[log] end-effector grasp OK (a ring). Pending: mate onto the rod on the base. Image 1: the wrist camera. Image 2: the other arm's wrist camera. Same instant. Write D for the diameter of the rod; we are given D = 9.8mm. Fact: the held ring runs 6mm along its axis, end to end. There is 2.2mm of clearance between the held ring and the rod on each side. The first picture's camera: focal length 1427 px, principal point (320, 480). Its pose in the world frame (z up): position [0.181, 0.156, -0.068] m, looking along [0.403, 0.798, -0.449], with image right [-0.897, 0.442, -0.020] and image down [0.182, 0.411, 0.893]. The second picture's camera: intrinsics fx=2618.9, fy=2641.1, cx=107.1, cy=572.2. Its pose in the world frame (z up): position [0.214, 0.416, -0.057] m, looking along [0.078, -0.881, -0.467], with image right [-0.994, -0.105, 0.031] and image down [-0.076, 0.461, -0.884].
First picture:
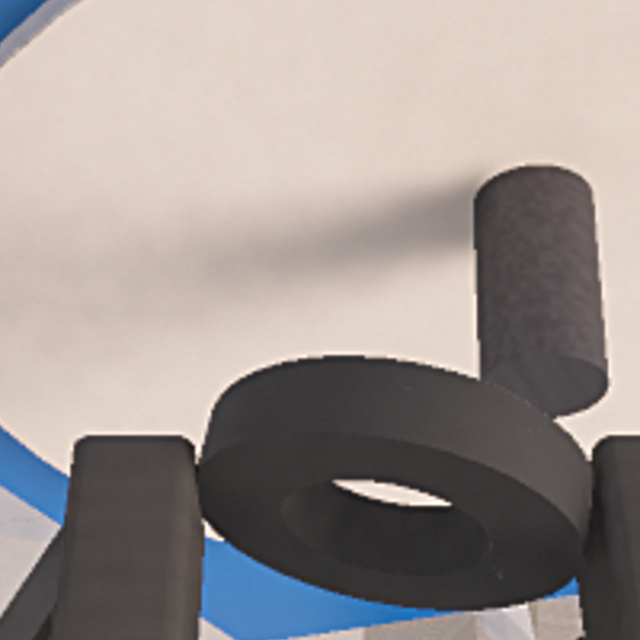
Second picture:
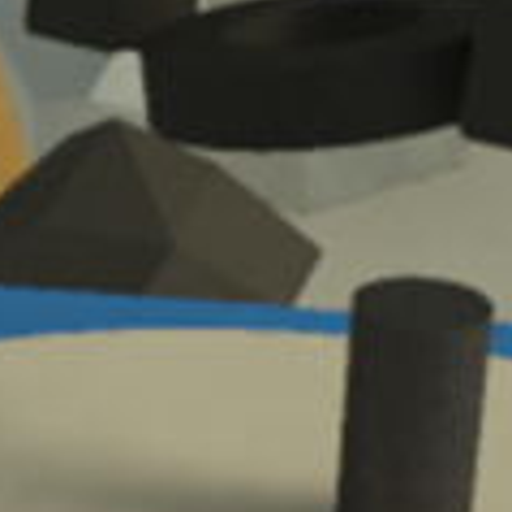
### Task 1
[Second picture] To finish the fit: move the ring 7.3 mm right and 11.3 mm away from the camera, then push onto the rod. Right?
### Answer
No. That move goes the wrong way. Swing the ring's back end 9° right and 4° toward the camera, pivoting on its leading end. Shift the ring 7.3 mm right and 11.3 mm toward the camera. Then push it straight on.
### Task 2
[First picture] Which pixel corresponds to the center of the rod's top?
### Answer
(544, 388)
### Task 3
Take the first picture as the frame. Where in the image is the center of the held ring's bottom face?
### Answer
(399, 458)
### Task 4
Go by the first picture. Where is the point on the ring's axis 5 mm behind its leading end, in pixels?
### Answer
(386, 523)
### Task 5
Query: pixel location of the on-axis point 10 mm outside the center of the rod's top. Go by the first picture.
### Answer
(550, 507)
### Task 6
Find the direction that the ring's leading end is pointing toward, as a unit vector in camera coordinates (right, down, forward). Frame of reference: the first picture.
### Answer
[0.20, -0.88, 0.43]
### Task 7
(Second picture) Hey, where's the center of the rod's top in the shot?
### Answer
(422, 302)
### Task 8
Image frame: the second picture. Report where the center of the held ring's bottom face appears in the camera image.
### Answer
(333, 103)
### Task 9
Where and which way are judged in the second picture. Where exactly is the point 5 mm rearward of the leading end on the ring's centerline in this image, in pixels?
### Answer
(326, 32)
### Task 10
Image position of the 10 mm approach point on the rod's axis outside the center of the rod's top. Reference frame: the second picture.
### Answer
(435, 161)
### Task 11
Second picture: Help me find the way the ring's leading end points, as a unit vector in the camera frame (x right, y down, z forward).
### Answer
[0.12, 0.92, 0.38]
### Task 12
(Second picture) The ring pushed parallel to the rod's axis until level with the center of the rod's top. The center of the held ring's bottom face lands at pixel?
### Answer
(323, 236)
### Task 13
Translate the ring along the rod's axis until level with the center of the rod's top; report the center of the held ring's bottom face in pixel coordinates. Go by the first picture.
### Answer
(398, 335)
